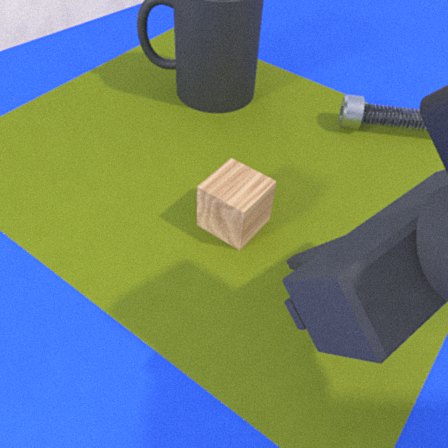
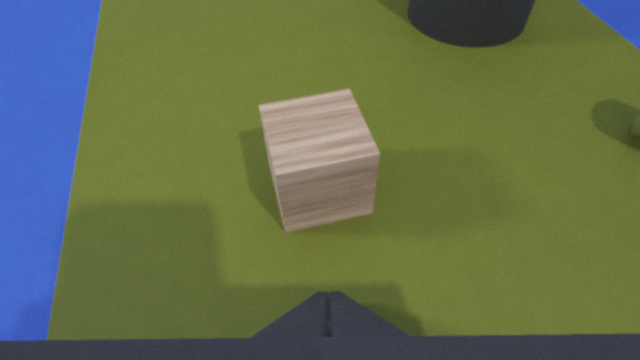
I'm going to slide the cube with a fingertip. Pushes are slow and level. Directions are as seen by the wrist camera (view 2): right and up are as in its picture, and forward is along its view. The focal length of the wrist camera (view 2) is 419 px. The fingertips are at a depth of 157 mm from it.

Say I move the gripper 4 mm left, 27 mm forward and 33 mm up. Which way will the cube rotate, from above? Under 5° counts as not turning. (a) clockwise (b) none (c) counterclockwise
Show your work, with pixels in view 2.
The push goes from (329, 299) to (319, 206).
In view 2, it goes mostly up.
The center of mass is at (317, 161). Projected to the push's height, it's at (318, 180).
The push's line passes through the center of mass.
Pushing up, through the center of mass, slides it with almost no turn.
Answer: b

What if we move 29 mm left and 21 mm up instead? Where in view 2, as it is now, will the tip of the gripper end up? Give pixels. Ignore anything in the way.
(250, 244)

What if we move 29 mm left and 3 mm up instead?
(252, 291)

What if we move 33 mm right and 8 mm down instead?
(415, 320)
